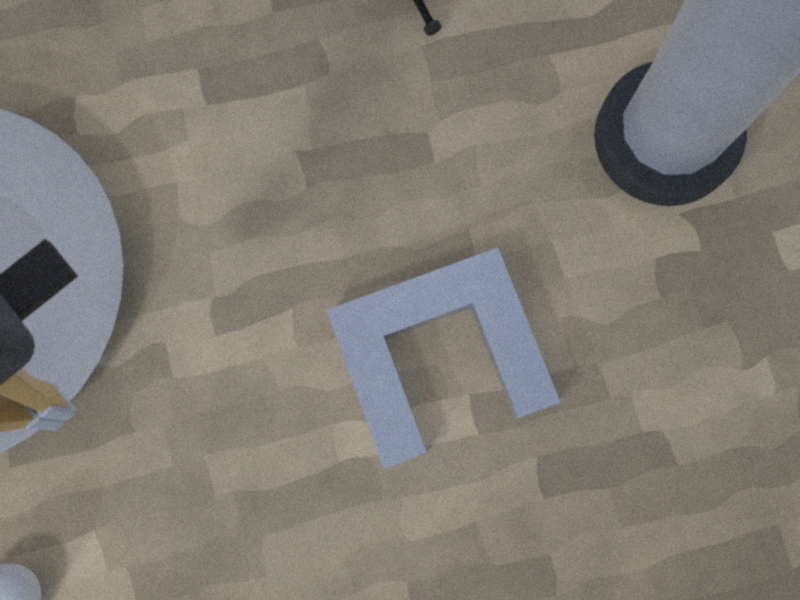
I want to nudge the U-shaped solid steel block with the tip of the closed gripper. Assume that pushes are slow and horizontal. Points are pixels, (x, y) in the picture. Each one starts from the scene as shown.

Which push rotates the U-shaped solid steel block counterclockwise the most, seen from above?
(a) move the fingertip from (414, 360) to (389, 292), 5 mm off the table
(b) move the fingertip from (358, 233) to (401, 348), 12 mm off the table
(b)

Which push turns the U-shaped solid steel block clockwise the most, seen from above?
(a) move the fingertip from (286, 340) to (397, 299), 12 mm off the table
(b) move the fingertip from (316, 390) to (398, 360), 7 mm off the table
(a)

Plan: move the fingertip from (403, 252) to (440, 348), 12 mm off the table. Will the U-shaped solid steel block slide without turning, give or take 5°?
Yes.
